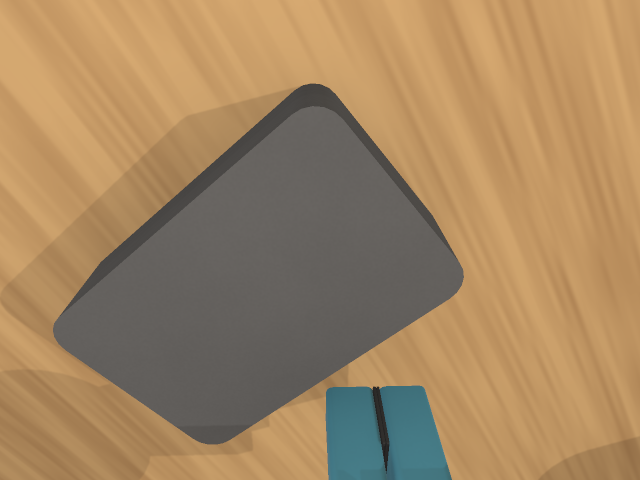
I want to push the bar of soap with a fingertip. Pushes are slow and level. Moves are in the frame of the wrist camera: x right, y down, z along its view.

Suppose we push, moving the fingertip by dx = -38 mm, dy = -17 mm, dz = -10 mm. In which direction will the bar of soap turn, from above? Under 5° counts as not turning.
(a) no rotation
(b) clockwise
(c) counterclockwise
b
